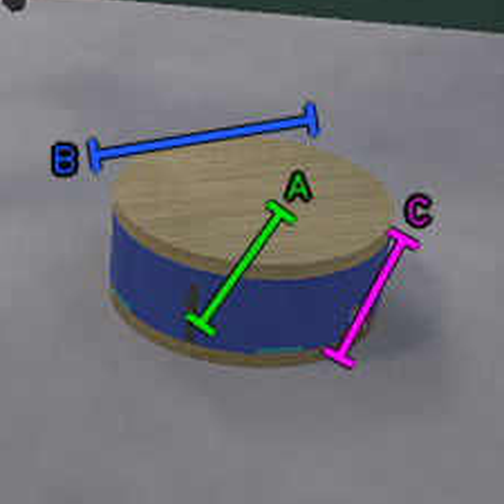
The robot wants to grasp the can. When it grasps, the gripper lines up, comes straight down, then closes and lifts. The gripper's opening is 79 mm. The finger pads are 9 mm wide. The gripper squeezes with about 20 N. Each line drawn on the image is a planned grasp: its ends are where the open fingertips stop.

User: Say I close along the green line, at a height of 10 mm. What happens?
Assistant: A finger hits the can on the way in.
